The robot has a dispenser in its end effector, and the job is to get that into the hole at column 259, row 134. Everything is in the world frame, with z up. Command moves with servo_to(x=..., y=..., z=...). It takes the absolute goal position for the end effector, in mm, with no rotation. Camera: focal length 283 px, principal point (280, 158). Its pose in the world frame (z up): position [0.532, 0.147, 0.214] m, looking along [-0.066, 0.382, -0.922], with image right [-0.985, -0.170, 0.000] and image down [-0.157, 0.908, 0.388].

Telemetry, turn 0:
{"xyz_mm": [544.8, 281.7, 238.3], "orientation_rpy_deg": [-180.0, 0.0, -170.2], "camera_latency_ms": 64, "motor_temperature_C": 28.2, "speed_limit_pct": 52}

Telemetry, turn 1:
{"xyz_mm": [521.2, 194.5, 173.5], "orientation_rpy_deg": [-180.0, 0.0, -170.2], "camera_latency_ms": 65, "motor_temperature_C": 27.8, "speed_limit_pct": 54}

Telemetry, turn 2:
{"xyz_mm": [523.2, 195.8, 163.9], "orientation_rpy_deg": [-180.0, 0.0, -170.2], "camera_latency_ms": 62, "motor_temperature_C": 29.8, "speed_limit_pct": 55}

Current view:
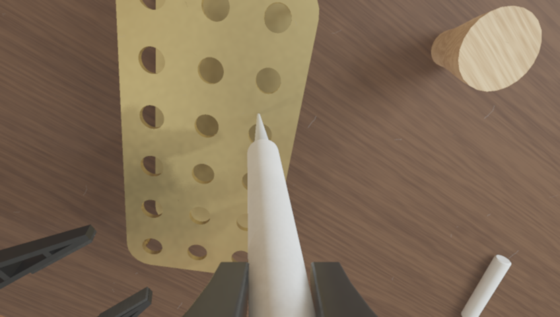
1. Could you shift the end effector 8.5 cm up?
servo_to(x=523.2, y=195.8, z=248.9)
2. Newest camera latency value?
62 ms
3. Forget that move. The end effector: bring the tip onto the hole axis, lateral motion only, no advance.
servo_to(x=520.6, y=207.9, z=163.9)
